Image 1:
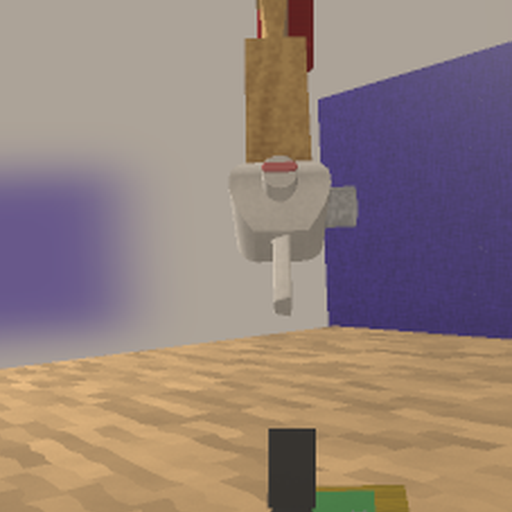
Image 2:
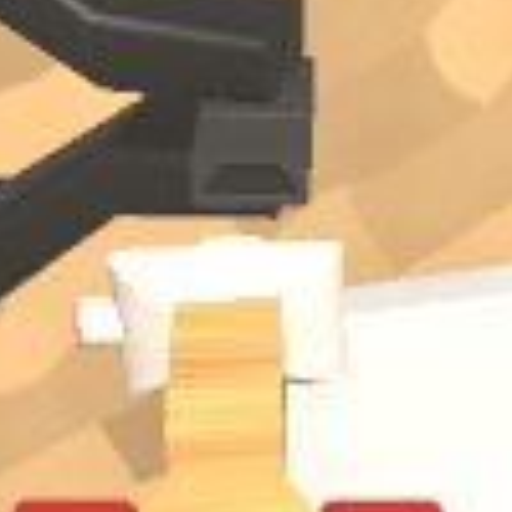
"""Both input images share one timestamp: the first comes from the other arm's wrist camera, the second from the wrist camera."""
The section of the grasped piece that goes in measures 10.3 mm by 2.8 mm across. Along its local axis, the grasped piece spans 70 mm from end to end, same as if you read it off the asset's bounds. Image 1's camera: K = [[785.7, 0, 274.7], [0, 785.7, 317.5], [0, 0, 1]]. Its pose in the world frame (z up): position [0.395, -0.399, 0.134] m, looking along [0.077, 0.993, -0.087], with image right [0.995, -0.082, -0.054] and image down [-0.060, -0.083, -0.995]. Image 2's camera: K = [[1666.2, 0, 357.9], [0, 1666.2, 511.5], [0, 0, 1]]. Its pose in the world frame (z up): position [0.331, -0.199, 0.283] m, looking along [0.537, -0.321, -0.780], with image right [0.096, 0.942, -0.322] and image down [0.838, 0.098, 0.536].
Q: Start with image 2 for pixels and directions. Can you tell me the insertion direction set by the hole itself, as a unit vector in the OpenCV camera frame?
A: [0.00, -0.61, 0.79]
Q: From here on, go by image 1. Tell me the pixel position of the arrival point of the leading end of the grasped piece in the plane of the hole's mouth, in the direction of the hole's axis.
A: (282, 432)
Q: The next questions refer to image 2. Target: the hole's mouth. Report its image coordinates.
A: (250, 180)
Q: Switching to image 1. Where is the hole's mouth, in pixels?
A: (292, 433)
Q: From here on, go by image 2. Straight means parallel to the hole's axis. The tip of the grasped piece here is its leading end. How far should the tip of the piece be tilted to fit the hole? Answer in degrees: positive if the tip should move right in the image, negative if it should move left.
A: +2.9°
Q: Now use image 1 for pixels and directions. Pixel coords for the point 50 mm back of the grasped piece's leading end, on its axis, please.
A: (274, 38)
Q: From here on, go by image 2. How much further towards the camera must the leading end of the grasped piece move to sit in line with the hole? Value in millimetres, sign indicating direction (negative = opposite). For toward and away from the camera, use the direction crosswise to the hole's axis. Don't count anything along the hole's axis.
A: -1
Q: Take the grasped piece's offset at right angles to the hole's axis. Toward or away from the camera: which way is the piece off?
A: Toward the camera
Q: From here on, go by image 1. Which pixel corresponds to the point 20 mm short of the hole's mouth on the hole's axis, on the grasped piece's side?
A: (292, 307)
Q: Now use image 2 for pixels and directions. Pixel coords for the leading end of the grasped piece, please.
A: (231, 247)
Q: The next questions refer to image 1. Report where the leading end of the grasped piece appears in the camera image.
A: (282, 307)
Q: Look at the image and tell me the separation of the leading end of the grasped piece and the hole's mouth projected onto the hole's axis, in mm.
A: 20 mm
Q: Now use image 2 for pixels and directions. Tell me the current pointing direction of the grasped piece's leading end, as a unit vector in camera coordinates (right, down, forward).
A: [-0.06, -0.58, 0.81]
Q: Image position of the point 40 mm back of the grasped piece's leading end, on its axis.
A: (228, 440)
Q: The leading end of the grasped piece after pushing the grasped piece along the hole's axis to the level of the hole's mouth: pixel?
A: (241, 169)
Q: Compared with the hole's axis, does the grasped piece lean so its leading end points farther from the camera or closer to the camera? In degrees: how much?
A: farther, 2.3°
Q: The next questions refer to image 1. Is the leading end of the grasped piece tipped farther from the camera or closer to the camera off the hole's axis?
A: closer
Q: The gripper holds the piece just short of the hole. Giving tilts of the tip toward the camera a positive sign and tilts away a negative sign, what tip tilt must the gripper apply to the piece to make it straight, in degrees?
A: -3.2°
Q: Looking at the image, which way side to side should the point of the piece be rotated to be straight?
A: Left
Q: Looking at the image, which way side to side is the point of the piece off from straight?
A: Right
